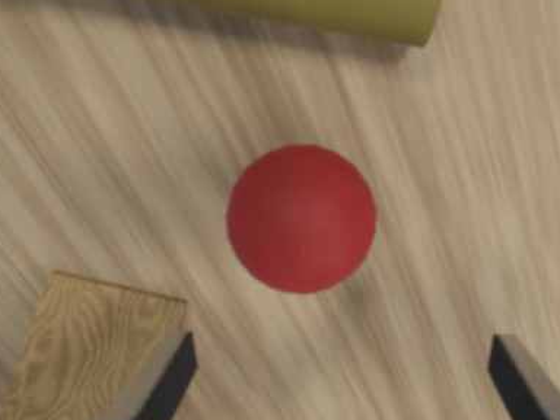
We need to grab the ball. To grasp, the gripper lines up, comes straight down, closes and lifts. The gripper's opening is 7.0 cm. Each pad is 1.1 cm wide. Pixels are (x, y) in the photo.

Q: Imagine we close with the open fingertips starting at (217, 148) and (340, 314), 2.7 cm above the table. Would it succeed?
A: Yes.
